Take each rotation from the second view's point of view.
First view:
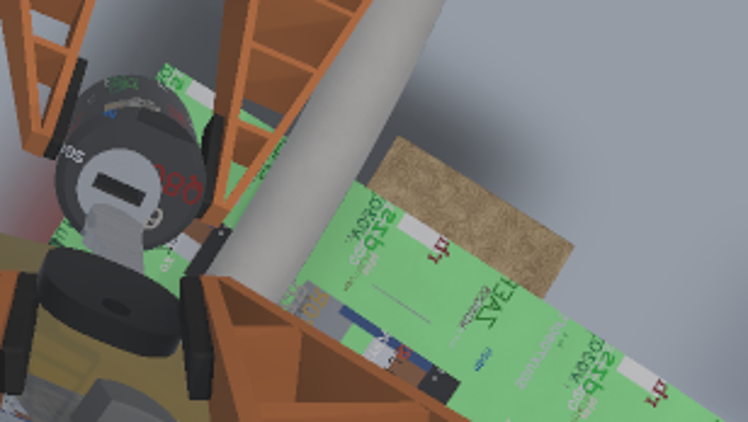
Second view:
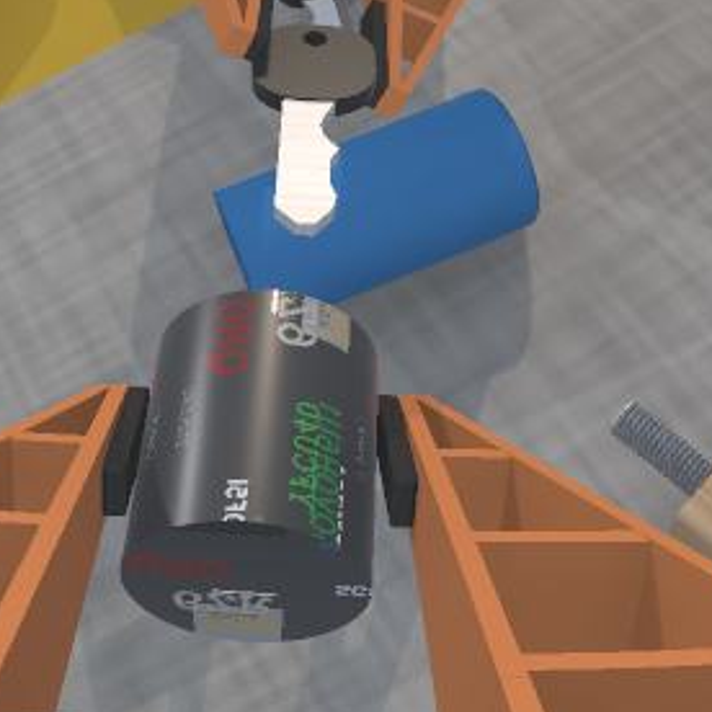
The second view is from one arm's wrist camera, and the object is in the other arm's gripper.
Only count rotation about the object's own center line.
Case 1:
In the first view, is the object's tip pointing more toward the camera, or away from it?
away
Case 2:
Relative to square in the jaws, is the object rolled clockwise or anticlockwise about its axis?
anticlockwise
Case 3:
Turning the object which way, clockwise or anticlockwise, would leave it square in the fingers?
clockwise
